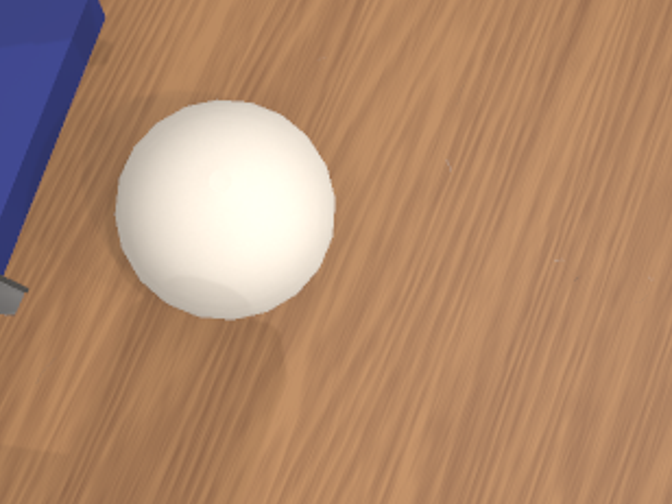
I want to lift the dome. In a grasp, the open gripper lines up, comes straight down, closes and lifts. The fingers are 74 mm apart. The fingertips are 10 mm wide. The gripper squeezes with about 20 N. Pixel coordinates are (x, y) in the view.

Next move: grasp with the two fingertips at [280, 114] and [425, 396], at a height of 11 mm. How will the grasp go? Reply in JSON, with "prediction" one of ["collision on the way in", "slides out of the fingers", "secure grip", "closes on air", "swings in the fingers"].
{"prediction": "collision on the way in"}
